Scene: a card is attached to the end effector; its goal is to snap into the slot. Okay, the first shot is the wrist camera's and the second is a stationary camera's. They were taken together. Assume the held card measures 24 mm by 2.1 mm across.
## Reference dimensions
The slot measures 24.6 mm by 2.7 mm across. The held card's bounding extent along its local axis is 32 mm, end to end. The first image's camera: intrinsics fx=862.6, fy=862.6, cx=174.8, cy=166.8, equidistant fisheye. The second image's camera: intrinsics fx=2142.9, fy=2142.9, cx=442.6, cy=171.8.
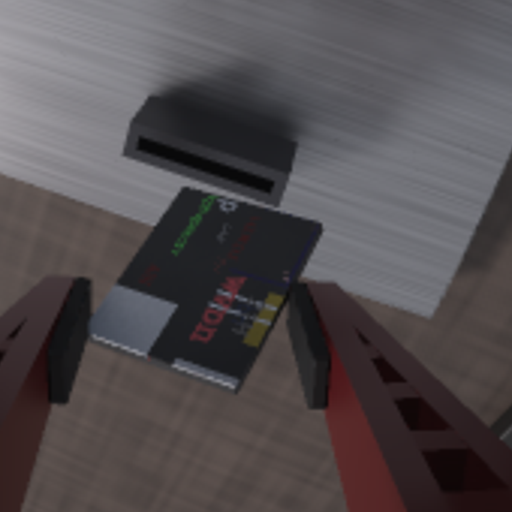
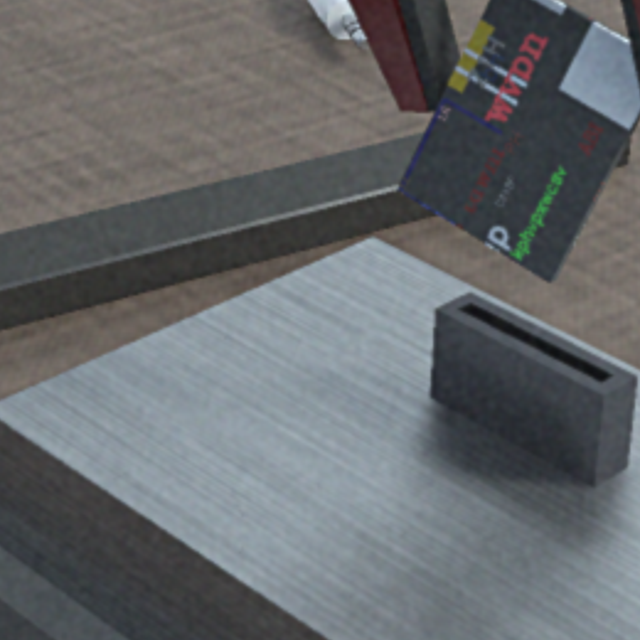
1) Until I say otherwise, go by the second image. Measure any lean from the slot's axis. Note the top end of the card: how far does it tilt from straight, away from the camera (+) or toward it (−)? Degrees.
11°
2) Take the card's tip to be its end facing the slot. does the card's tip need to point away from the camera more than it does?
yes
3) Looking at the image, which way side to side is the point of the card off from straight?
Left
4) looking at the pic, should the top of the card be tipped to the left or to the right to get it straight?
left
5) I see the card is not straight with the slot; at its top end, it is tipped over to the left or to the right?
It is tipped to the right.
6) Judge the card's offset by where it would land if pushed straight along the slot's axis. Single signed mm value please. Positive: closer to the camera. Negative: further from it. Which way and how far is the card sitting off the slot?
-5
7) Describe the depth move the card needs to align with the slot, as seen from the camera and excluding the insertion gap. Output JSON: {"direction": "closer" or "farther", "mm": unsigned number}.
{"direction": "closer", "mm": 5}
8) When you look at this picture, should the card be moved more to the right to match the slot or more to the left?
right
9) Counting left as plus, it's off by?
9 mm
